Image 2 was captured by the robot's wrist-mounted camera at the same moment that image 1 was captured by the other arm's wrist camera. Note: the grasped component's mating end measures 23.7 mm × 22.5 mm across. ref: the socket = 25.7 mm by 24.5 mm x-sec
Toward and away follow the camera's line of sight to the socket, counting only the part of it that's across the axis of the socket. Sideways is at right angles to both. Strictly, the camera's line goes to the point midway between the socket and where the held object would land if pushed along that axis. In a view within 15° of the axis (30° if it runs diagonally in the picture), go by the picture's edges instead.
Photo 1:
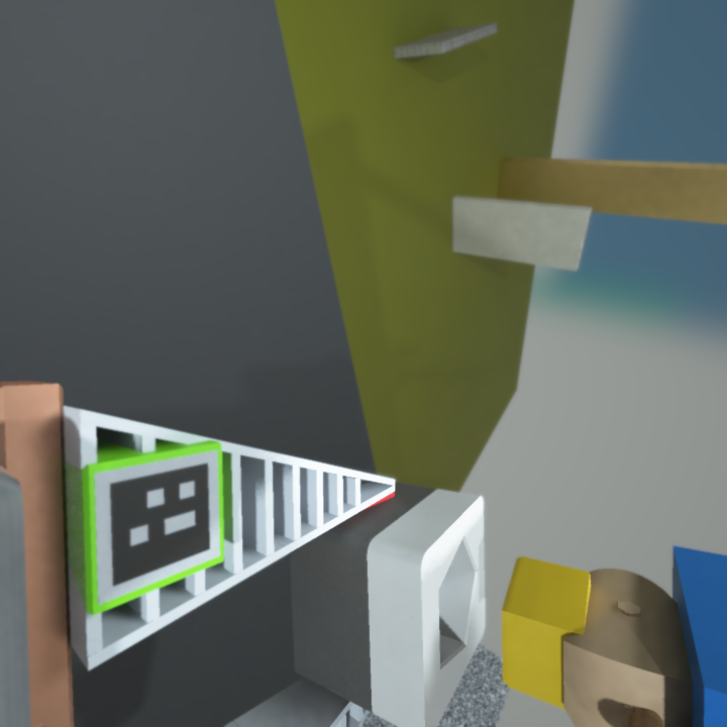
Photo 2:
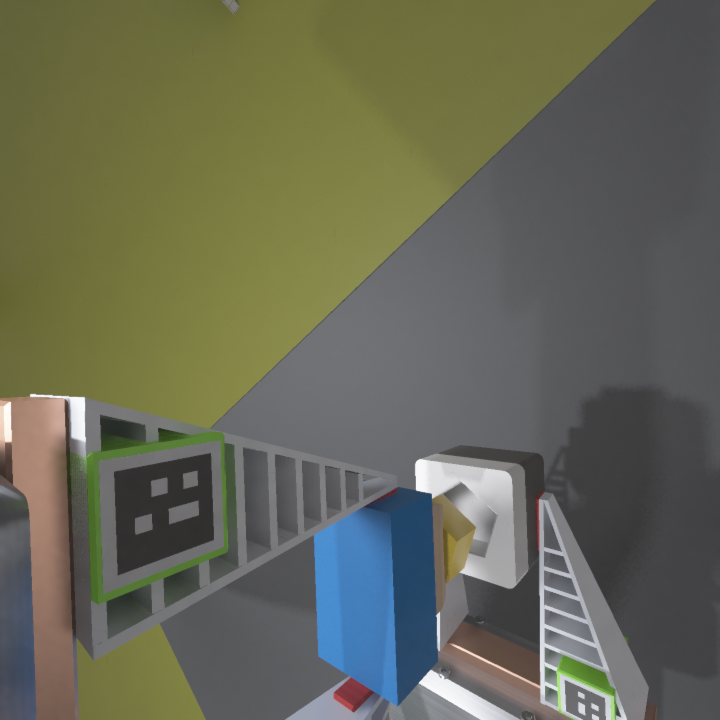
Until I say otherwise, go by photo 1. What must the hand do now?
It's lined up and straight, so slide it straight in.
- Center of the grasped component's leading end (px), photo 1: [513, 617]
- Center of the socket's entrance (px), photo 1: [459, 600]
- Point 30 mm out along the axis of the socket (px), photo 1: [613, 649]
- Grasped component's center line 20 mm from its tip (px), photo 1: [626, 652]
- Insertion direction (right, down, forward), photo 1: [-0.84, 0.00, 0.54]
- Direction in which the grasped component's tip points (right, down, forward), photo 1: [-0.84, 0.00, 0.54]
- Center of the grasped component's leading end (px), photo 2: [444, 530]
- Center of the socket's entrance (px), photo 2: [461, 519]
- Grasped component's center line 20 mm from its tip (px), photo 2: [411, 552]
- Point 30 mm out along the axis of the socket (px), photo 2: [414, 549]
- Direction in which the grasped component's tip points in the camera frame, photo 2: [0.65, -0.02, 0.76]
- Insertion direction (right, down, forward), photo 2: [0.65, -0.02, 0.76]
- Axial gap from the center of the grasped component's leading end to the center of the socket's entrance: 12 mm
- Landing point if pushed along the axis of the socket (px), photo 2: [461, 519]
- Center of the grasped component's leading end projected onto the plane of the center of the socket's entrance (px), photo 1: [459, 600]
